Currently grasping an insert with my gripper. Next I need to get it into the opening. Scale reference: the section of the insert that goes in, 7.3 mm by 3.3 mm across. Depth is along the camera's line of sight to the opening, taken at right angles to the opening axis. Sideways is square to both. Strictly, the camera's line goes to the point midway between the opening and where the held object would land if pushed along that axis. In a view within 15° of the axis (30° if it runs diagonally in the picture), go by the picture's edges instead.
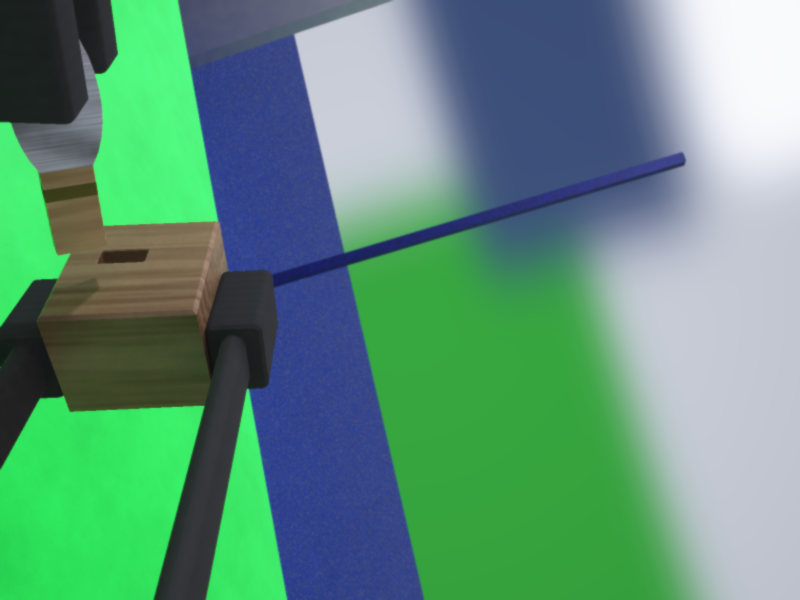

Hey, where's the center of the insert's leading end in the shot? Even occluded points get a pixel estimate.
(80, 246)
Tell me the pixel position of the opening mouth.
(122, 256)
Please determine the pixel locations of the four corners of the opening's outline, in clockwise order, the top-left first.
(101, 250), (148, 248), (144, 261), (96, 263)
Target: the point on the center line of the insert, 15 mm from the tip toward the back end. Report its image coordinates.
(62, 155)
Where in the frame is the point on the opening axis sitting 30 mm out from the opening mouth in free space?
(75, 80)
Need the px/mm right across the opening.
6.4
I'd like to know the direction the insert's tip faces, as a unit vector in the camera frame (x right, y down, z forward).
[-0.05, 0.83, 0.56]
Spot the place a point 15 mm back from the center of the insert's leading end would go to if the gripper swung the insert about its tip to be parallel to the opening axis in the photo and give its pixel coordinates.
(53, 158)
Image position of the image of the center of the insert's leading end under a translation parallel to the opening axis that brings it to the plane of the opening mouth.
(90, 277)
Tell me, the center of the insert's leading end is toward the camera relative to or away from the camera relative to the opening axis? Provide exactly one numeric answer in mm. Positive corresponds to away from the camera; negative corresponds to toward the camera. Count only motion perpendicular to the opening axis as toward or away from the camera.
-4
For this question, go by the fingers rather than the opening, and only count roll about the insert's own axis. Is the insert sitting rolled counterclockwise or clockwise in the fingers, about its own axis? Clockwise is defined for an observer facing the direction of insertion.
Counterclockwise
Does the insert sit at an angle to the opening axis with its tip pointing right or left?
Left
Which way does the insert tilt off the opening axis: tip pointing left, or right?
Left
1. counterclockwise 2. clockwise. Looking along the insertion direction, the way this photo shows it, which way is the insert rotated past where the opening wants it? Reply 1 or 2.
1
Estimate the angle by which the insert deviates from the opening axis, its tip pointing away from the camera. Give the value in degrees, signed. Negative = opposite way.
-1
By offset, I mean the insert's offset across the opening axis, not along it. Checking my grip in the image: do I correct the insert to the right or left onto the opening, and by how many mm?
Right, 6 mm
